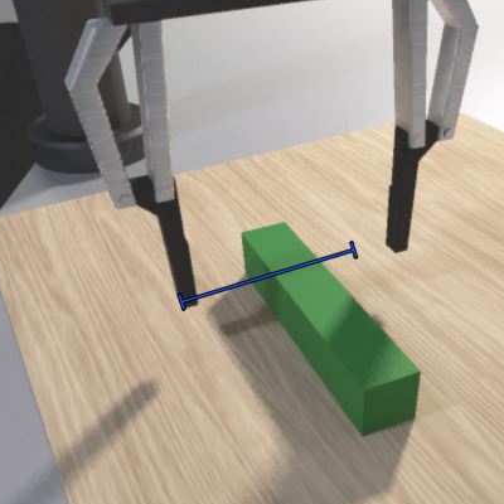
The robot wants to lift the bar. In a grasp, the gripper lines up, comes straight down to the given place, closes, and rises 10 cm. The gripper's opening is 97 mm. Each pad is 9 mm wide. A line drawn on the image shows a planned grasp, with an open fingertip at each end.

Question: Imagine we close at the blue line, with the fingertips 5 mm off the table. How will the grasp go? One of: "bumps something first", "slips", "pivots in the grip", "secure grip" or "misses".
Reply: secure grip
